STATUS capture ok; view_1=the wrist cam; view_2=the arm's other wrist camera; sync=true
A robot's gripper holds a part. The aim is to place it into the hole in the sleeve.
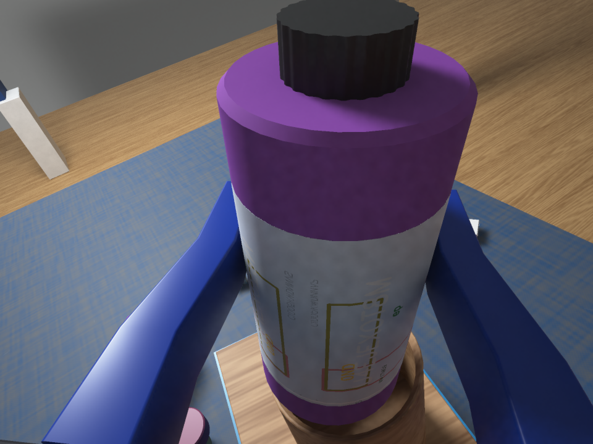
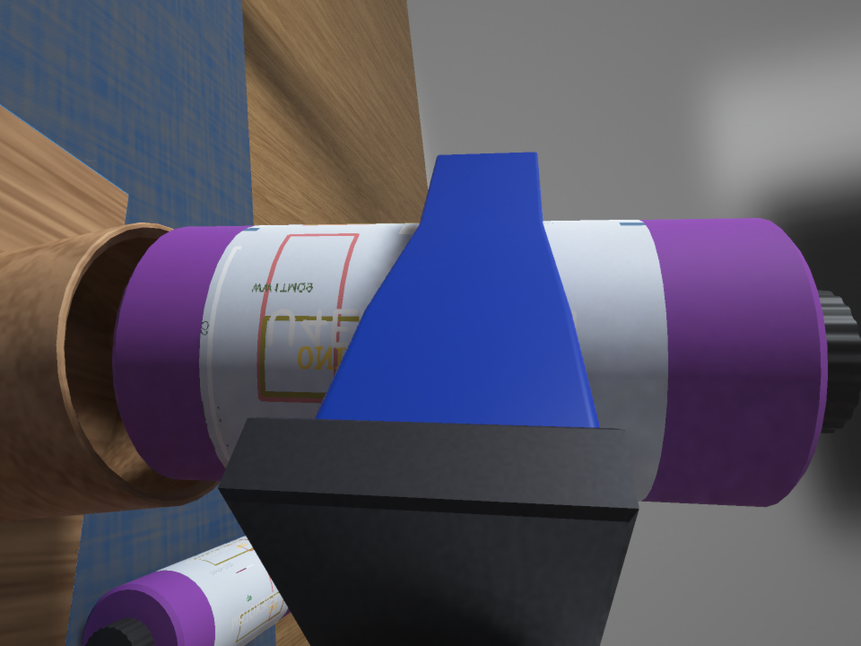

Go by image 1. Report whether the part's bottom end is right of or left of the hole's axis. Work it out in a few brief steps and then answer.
Leading end at [330, 357], hole at [343, 360]
Gap along the axis ≈ 6.9 mm
Pushed straight in, it lands at [332, 366]
Its miss has a component of 11.6 px left
Scale that way ≈ 2.27 px/mm
Offset = 11.6 / 2.27 = 5.1 mm
Final answer: left
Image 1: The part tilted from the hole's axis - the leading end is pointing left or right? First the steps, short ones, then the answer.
Leading end at [330, 357]
50 mm back along its center line: [333, 283]
If it were straight, that would be at [307, 280]
The difference has a component of 24.6 px right
At about 2.87 px/mm, that's 24.6 / 2.87 = 8.6 mm
Its back end leans asin(8.6 / 50) = 10° that way, so its leading end points left
Final answer: left
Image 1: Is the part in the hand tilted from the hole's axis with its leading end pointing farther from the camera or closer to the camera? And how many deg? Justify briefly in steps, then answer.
Leading end at [330, 357]
50 mm back along its center line: [333, 283]
If it were straight, that would be at [307, 280]
The difference has a component of 8.4 px closer to the camera
At about 2.13 px/mm, that's 8.4 / 2.13 = 3.9 mm
Its back end leans asin(3.9 / 50) = 4° that way, so its leading end points farther from the camera
Final answer: farther, 4°
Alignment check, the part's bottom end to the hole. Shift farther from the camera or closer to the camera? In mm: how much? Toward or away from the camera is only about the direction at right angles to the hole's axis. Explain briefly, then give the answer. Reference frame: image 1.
Image 1: leading end at [330, 357], hole at [343, 360]
Image 2: leading end at [189, 351], hole at [179, 361]
Let g be the gap along the axis, d the offset away from image 1's camera, and s the offset to the right in image 1
s ≈ -5.1 mm
In image 1 it looks 2.4 mm out along the axis: 0.53 g + 0.85 d + 0.02 s = 2.4
In image 2 it looks 2.5 mm out along the axis: 0.8 g + 0.34 d + 0.5 s = 2.5
Solving: g = 6.9 mm, d = -1.4 mm
Final answer: farther, 1.4 mm
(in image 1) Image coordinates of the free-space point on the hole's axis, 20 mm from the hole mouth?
[336, 334]
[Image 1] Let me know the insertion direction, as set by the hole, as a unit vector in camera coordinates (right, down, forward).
[0.21, 0.76, 0.62]
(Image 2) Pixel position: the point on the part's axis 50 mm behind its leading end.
[401, 355]
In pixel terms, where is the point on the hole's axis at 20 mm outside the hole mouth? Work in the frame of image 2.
[252, 349]
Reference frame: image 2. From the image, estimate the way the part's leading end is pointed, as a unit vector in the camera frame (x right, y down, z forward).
[-0.99, -0.01, 0.14]
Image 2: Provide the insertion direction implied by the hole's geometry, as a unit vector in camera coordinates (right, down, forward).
[-0.96, 0.15, 0.24]
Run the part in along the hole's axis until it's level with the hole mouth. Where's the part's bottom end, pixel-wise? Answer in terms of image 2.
[164, 355]
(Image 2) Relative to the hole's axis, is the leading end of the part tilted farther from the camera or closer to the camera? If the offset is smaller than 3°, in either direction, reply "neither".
closer
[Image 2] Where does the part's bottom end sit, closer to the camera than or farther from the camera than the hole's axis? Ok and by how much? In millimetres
closer, 4.9 mm
